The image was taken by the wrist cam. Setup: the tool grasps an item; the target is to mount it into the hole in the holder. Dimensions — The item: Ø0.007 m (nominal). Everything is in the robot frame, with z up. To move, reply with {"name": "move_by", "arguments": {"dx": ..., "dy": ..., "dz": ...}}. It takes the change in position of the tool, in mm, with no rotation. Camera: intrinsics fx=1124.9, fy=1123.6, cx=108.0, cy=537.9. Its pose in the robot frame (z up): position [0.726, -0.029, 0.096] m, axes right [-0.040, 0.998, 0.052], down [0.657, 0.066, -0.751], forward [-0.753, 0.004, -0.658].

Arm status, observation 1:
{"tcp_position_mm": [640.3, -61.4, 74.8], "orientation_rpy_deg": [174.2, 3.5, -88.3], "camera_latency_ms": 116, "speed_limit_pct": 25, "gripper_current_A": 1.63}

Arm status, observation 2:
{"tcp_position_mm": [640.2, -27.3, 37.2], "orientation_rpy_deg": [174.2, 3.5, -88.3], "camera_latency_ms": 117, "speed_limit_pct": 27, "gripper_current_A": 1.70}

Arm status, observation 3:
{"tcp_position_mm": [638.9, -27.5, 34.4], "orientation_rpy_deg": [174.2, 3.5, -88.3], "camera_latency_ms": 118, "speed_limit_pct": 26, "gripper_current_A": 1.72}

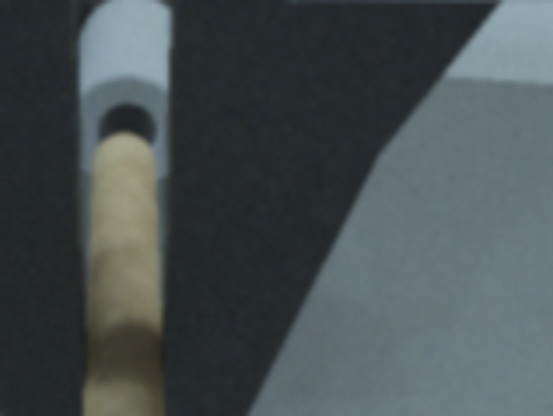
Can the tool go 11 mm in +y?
{"name": "move_by", "arguments": {"dx": 0.0, "dy": 11.0, "dz": 0.0}}
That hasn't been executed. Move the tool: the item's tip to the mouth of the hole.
{"name": "move_by", "arguments": {"dx": -9.5, "dy": 0.1, "dz": -0.3}}
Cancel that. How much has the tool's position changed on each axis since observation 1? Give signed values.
[-1.4, 33.9, -40.4]
